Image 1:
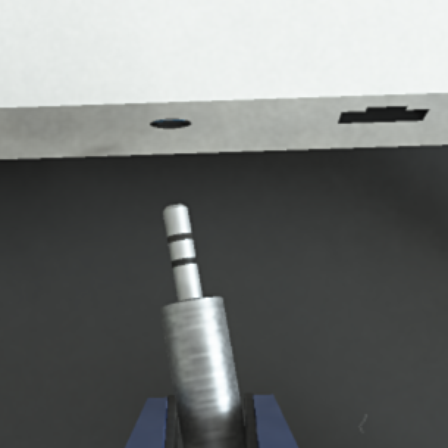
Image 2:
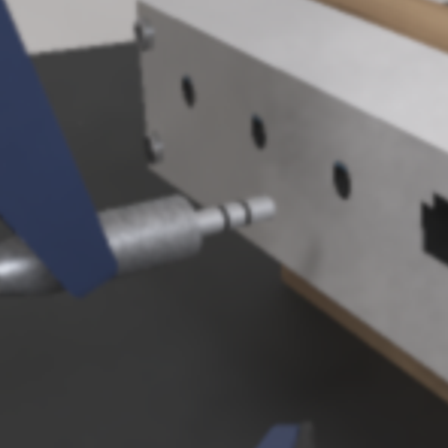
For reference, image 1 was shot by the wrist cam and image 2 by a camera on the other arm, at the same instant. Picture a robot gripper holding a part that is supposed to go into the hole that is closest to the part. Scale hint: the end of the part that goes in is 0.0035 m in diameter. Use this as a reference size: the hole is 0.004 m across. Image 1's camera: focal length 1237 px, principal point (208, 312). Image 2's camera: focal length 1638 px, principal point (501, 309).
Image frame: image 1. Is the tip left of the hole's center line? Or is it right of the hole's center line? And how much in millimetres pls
0.2 mm right
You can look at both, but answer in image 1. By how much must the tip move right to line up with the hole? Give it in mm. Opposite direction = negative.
-0.2
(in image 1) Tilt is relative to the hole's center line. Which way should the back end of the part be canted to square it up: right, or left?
It should be canted left.
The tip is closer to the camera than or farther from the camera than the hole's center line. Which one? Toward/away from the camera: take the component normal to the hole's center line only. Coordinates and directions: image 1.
farther
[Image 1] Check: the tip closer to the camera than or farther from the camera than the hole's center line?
farther
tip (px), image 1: (174, 206)
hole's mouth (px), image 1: (170, 123)
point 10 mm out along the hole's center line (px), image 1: (172, 193)
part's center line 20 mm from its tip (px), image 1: (198, 345)
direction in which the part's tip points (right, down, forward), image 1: [-0.17, -0.98, 0.09]
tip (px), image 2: (270, 206)
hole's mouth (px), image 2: (342, 180)
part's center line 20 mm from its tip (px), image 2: (144, 236)
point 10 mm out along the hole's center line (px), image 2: (278, 191)
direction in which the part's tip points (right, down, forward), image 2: [0.77, -0.24, 0.60]
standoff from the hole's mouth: 11.5 mm
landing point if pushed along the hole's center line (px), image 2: (342, 193)
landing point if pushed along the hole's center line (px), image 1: (172, 126)
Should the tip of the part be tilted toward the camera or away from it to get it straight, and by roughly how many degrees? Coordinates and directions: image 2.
Toward the camera, 7.9°
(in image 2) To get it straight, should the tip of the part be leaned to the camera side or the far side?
Lean it 7.9° to the camera side.
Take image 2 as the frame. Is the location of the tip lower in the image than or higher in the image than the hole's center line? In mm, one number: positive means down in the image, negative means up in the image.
+1.9
